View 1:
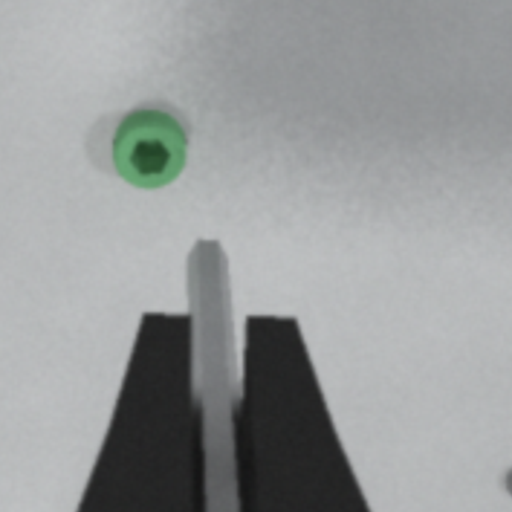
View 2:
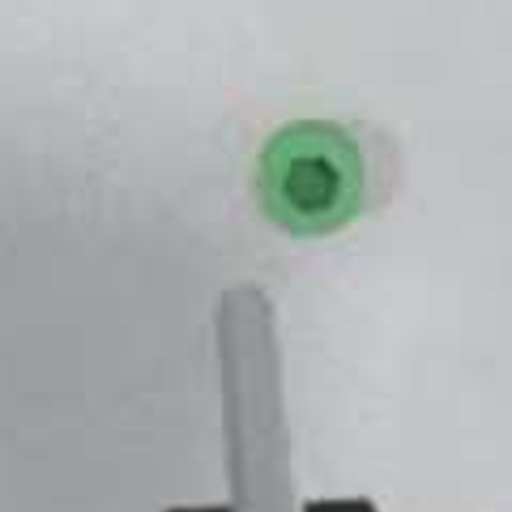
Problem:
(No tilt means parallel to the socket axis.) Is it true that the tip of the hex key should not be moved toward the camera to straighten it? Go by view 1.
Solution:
No

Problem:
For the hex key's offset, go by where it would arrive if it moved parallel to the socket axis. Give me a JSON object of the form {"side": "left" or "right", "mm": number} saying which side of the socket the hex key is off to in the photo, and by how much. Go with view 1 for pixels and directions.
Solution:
{"side": "right", "mm": 5.4}

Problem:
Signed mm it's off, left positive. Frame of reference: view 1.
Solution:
-5.4 mm

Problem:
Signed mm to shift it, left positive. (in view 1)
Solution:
5.4 mm

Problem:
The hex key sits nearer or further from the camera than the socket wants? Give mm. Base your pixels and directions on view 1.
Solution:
Nearer, 0.9 mm.

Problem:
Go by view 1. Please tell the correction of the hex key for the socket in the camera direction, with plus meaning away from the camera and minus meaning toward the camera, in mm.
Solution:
+0.9 mm
